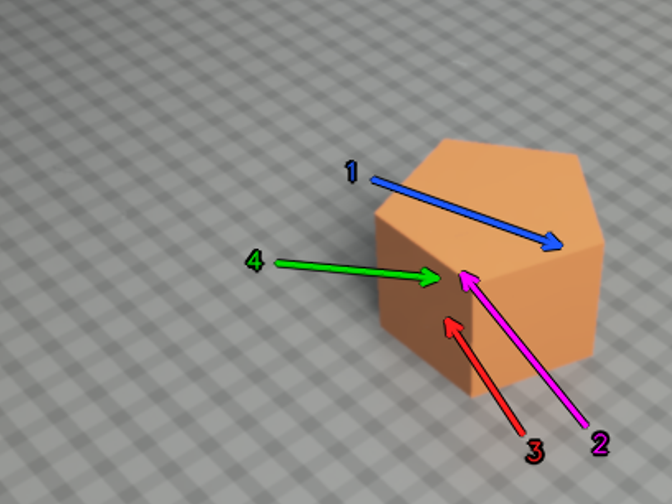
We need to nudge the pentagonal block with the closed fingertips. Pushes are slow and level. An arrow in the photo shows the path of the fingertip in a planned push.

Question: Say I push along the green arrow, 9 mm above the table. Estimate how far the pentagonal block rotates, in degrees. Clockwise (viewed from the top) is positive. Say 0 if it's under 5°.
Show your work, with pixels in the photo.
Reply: The push goes from [277, 263] to [436, 278].
In the photo, it goes mostly right.
The center of mass is at [493, 262]. Projected to the push's height, it's at [492, 284].
The push's line passes through the center of mass.
Pushing right, through the center of mass, slides it with almost no turn.
Answer: 0
